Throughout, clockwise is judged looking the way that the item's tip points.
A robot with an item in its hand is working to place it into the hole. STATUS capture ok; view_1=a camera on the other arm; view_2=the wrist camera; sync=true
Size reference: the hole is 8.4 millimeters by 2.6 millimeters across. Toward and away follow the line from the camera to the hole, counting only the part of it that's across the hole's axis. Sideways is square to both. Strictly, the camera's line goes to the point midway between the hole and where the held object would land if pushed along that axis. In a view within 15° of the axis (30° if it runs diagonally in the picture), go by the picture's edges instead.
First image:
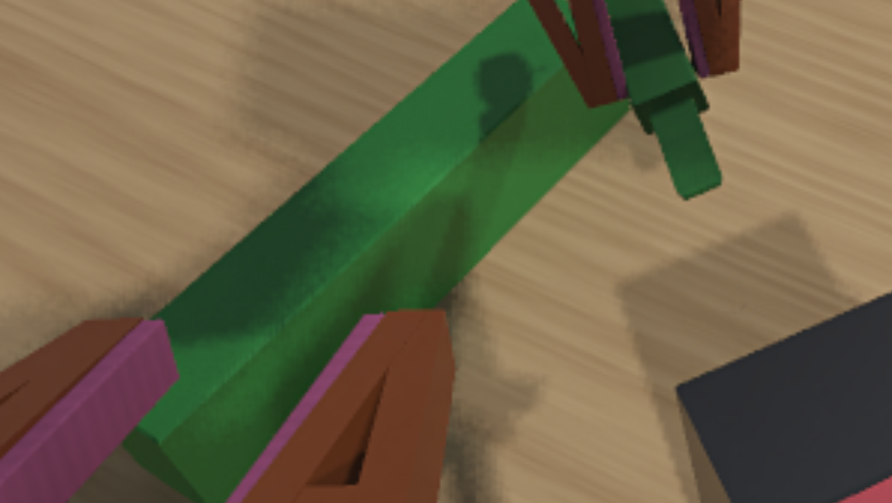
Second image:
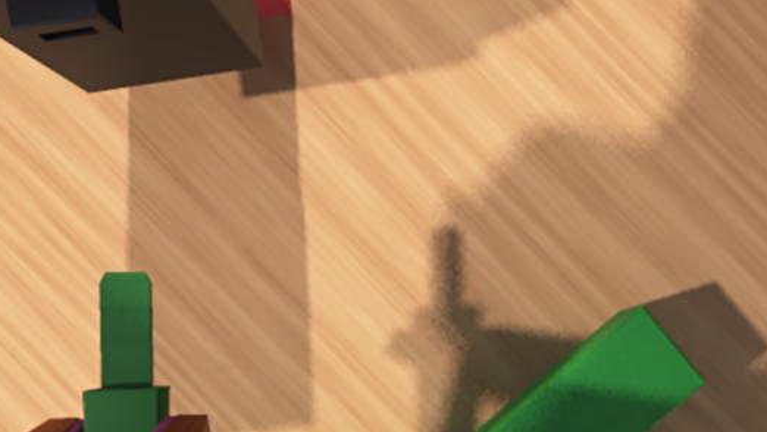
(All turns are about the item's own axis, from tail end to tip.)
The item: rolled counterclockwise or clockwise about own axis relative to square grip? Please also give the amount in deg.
clockwise, 12°
